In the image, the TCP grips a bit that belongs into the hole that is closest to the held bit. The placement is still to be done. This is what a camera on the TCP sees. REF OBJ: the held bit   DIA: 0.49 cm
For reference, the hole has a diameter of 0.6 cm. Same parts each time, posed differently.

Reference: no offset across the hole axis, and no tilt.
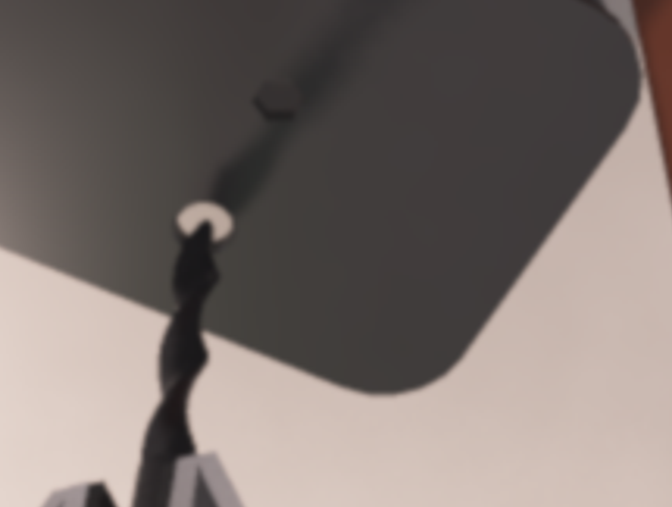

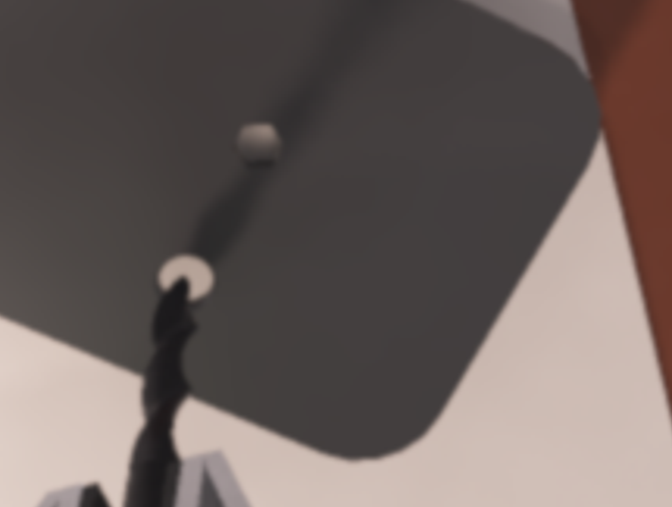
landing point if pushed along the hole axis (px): x=181, y=285
